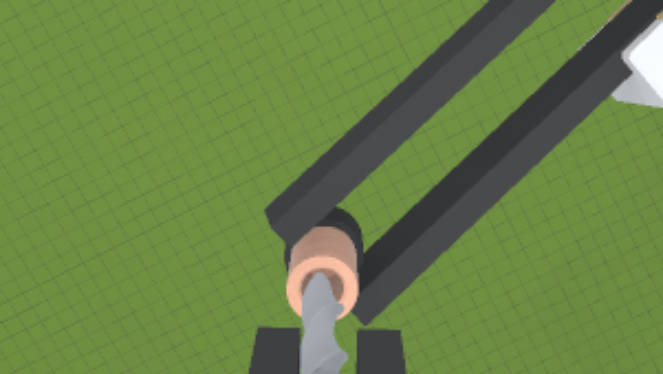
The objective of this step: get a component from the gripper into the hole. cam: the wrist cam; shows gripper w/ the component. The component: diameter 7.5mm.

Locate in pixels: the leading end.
(322, 291)
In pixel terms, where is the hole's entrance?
(322, 289)
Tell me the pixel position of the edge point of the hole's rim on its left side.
(300, 289)
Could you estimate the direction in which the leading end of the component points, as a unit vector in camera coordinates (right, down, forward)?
[-0.07, -0.21, 0.98]
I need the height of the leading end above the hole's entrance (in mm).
11.0 mm
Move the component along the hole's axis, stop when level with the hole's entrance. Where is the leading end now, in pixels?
(323, 269)
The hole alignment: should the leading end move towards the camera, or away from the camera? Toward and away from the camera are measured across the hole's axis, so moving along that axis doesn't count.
Away
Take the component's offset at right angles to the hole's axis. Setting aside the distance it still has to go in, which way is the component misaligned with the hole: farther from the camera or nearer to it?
Nearer
